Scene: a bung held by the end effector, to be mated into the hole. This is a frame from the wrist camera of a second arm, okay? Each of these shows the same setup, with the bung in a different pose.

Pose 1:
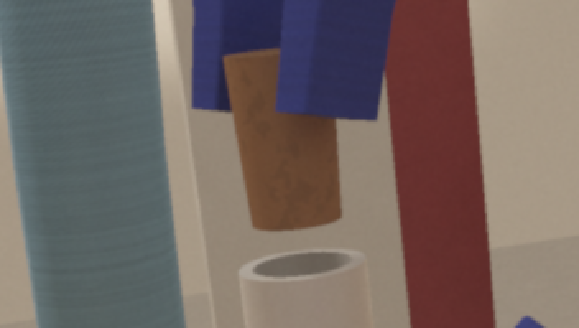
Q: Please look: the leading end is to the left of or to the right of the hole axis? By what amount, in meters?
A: 0.0000 m
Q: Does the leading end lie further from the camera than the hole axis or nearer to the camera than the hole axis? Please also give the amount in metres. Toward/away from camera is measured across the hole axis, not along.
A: 0.0000 m
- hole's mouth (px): (302, 264)
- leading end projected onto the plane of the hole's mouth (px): (302, 264)

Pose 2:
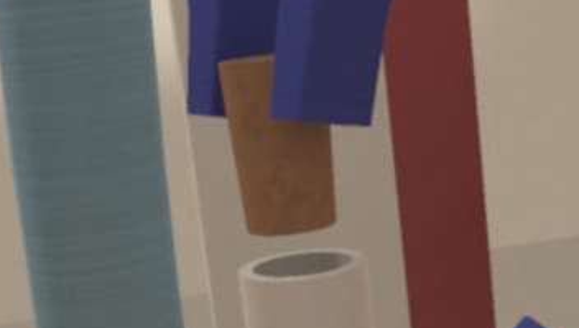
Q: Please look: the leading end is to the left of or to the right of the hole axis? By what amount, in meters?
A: 0.0011 m left
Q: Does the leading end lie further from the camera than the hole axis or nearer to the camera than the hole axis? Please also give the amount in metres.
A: 0.0014 m further
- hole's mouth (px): (302, 264)
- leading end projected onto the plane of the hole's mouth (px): (296, 263)

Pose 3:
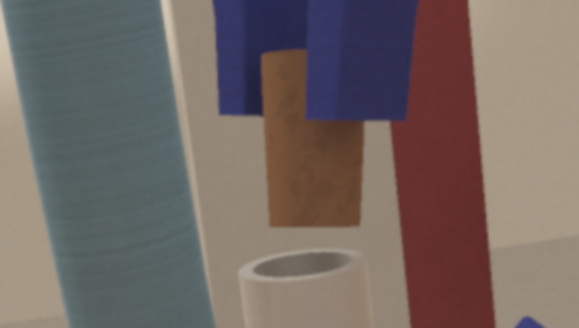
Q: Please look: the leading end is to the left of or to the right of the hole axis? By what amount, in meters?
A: 0.0031 m right
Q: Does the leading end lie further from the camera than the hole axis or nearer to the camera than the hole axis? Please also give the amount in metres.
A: 0.0020 m nearer
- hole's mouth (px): (302, 264)
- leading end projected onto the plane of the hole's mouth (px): (319, 264)

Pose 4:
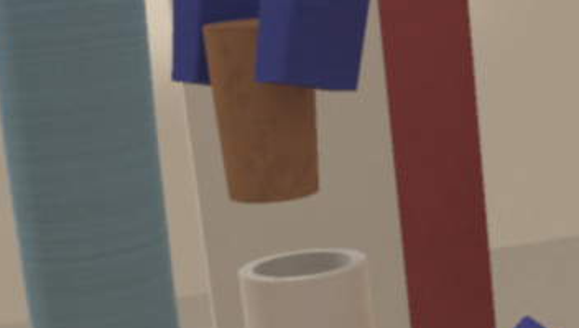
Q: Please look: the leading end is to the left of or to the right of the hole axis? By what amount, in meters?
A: 0.0037 m left
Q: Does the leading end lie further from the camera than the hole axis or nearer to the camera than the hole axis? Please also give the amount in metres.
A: 0.0009 m further
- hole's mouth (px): (302, 264)
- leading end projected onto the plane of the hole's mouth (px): (283, 265)

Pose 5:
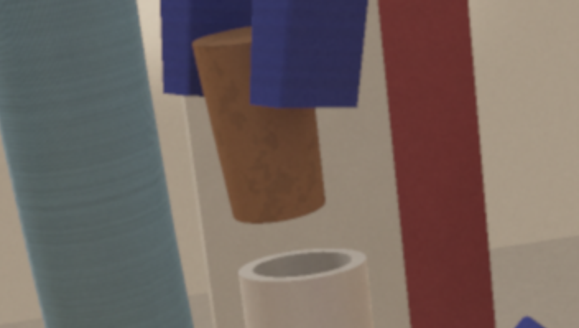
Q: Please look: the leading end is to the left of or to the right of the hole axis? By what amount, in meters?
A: 0.0030 m left
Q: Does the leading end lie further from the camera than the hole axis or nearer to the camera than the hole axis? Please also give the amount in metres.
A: 0.0076 m nearer
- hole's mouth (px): (302, 264)
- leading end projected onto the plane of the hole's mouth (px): (287, 275)

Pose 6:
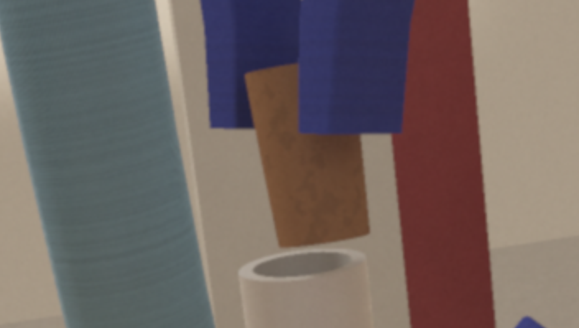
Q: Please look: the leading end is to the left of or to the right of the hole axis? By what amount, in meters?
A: 0.0046 m right
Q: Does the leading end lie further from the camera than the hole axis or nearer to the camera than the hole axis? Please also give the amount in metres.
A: 0.0067 m nearer
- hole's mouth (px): (302, 264)
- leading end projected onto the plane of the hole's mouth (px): (328, 269)

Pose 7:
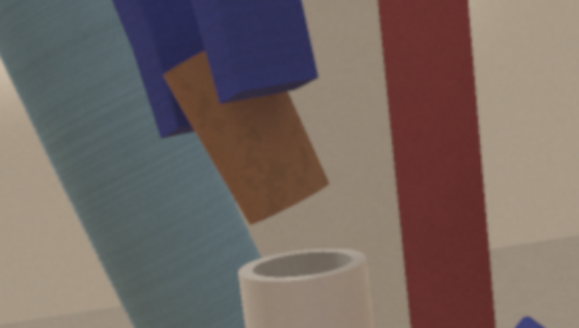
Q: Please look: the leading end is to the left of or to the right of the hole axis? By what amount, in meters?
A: 0.0010 m left
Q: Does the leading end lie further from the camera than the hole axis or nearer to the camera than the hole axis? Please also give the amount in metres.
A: 0.0015 m further
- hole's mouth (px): (302, 264)
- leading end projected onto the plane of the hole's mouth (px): (296, 263)
